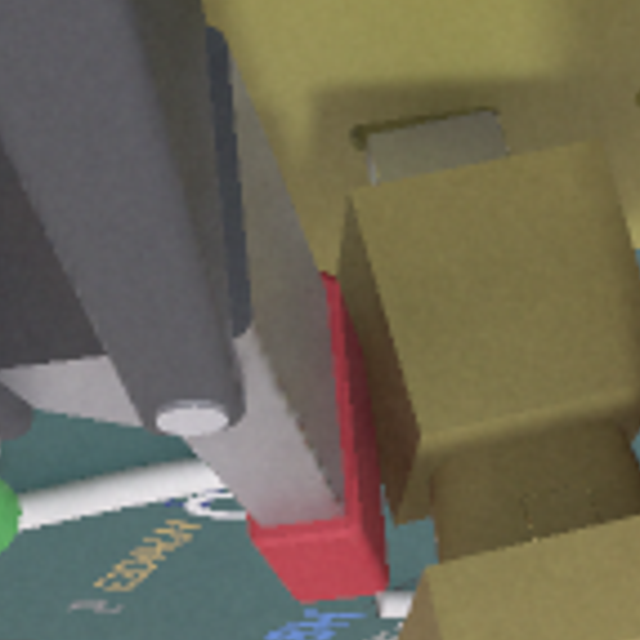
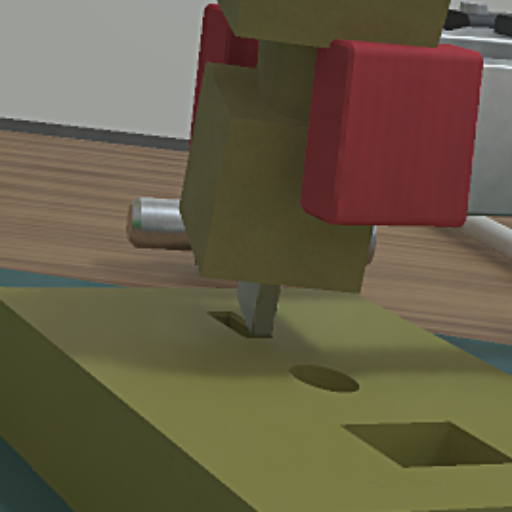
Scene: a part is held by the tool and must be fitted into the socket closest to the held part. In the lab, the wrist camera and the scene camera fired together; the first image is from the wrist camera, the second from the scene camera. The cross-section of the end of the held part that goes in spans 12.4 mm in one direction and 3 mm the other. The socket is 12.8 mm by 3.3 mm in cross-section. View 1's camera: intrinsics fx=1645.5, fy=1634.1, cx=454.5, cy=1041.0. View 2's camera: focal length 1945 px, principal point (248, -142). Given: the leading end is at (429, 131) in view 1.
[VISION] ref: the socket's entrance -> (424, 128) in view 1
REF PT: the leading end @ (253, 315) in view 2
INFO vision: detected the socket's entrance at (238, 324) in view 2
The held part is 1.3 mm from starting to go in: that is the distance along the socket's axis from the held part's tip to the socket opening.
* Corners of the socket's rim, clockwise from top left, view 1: (353, 128), (492, 109), (495, 128), (358, 148)
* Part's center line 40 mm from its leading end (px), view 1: (553, 551)
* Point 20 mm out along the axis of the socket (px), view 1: (444, 345)
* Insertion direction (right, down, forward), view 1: [-0.09, -1.00, 0.00]
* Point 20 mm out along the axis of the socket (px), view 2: (254, 176)
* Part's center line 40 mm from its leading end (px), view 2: (308, 32)
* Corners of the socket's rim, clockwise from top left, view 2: (208, 312), (230, 312), (270, 337), (247, 337)
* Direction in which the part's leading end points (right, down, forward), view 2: [-0.18, 0.97, 0.18]
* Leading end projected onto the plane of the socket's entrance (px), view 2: (252, 325)
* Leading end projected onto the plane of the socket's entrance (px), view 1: (427, 117)

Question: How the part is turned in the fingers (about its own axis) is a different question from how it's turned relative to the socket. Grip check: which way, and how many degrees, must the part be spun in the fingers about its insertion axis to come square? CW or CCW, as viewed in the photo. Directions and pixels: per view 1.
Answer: CCW 14°

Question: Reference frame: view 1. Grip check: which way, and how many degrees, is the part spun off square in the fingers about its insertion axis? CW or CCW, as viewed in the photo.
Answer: CW 14°

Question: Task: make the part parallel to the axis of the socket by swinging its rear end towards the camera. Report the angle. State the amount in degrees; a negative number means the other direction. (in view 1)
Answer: 0

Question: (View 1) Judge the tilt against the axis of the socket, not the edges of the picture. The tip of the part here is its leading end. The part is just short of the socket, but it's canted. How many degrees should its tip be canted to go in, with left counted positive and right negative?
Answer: -11°

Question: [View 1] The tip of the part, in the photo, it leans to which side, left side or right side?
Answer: left

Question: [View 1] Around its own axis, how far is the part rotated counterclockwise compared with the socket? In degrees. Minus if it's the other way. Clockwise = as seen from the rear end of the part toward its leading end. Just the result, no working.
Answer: -14

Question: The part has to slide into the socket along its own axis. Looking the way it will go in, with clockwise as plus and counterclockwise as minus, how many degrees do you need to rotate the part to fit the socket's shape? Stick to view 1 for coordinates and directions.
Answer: -14°
